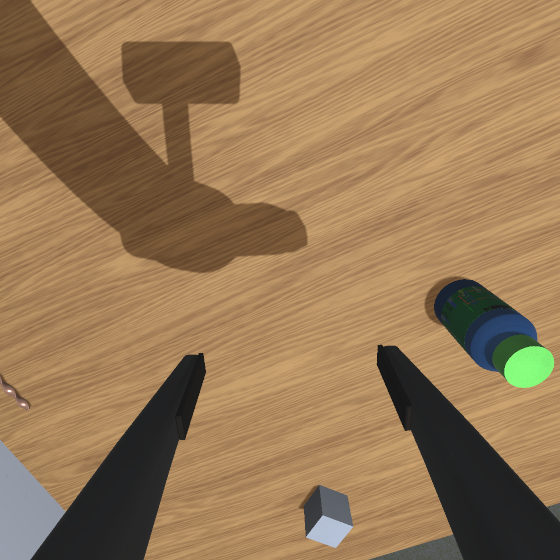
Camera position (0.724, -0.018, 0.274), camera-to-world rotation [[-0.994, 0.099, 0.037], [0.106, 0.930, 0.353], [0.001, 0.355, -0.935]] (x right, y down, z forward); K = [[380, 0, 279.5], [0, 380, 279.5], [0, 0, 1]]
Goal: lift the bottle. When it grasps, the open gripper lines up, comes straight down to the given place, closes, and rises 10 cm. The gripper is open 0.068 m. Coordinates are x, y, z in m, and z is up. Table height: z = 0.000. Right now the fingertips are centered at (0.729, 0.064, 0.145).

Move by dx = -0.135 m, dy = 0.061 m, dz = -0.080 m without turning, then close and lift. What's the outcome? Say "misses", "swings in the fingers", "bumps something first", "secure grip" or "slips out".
secure grip

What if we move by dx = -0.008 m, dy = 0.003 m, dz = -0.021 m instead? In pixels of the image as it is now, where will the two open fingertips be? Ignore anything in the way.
(231, 339) and (382, 332)

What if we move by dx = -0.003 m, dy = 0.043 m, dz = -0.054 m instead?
(241, 373) and (360, 368)

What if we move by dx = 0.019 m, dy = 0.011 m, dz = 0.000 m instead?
(163, 389) and (330, 382)

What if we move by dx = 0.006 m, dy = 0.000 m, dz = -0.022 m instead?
(201, 336) and (352, 329)
